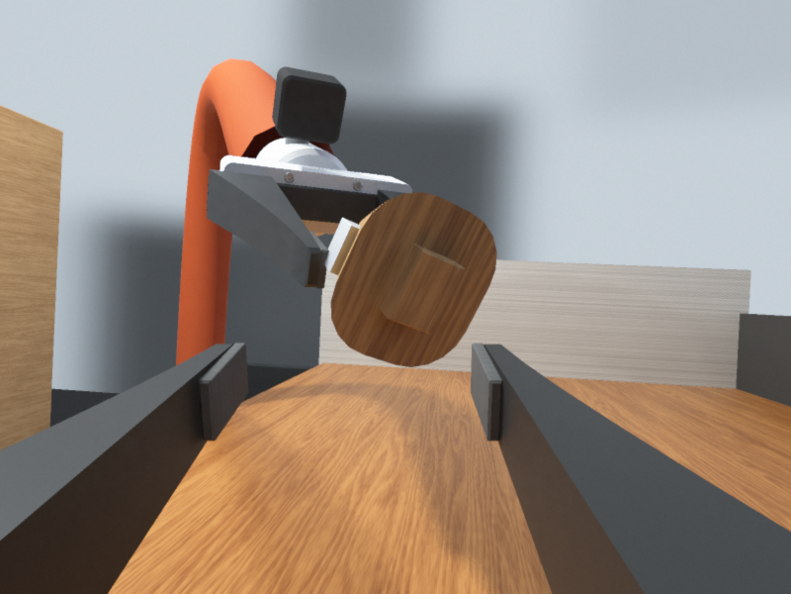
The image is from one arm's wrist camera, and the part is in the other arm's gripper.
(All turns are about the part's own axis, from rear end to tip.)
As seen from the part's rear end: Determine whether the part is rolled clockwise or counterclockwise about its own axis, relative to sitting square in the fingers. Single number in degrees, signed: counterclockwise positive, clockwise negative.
17.4

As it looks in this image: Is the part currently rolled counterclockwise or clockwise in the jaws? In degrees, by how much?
clockwise, 17.4 deg
